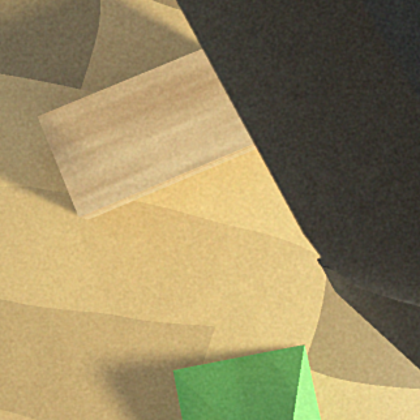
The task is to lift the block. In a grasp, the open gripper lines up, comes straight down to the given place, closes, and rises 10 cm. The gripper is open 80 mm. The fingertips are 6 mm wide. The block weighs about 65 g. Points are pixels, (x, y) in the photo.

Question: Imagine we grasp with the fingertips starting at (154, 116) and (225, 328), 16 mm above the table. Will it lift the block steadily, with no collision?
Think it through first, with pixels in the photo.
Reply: Way in: a finger hits the block at (149, 102).
Answer: No
